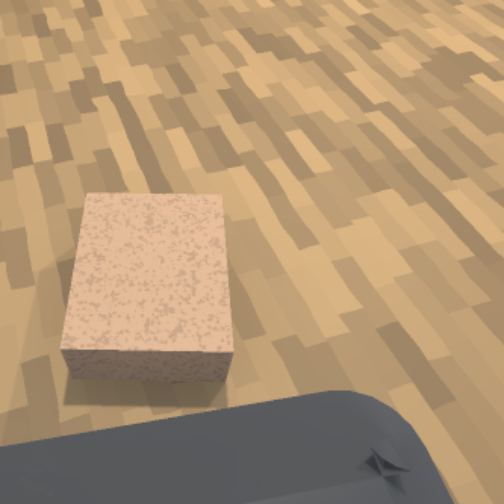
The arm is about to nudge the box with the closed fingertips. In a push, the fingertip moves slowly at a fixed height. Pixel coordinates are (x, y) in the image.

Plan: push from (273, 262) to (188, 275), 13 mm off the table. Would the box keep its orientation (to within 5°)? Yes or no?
Yes
